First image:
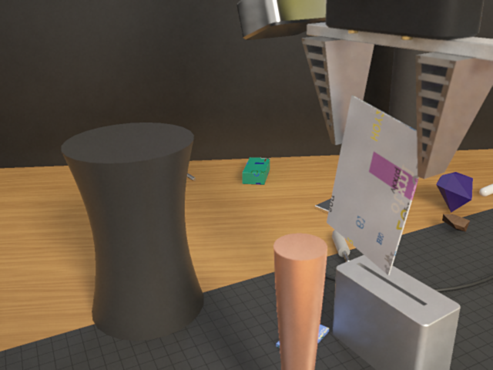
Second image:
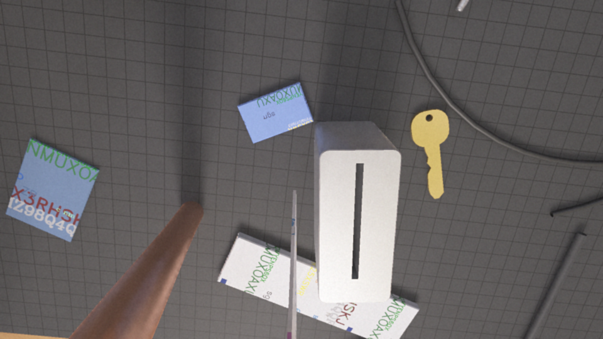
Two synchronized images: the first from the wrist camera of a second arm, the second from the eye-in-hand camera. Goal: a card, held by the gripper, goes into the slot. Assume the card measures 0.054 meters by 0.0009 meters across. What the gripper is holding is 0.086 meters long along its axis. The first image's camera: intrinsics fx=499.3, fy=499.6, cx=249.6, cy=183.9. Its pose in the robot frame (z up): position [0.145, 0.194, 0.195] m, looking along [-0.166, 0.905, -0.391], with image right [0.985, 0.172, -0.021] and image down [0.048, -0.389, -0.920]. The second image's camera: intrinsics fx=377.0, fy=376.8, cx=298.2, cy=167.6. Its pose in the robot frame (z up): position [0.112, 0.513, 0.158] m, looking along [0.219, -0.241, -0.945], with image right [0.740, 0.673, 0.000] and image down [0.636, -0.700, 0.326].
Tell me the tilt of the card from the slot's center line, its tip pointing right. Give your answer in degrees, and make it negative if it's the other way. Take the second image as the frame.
2
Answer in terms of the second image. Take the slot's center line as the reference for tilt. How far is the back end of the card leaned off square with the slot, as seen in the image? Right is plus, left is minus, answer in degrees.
-2°
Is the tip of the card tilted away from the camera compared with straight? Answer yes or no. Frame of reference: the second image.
no
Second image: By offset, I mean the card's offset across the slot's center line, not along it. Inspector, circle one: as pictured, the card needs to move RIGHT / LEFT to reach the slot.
Right
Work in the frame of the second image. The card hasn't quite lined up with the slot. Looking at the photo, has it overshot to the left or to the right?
It has overshot to the left.
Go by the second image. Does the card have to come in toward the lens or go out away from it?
out
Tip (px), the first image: [355, 247]
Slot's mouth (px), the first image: [389, 282]
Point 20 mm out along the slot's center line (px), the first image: [392, 255]
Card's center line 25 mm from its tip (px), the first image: [364, 213]
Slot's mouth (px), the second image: [357, 224]
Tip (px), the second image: [295, 254]
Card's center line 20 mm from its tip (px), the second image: [293, 300]
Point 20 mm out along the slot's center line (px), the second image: [364, 248]
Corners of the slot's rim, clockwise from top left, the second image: [356, 163], [363, 163], [358, 279], [351, 279]
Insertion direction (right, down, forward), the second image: [0.00, -0.33, 0.95]
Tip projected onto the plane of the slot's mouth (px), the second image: [295, 213]
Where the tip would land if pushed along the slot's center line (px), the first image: [352, 292]
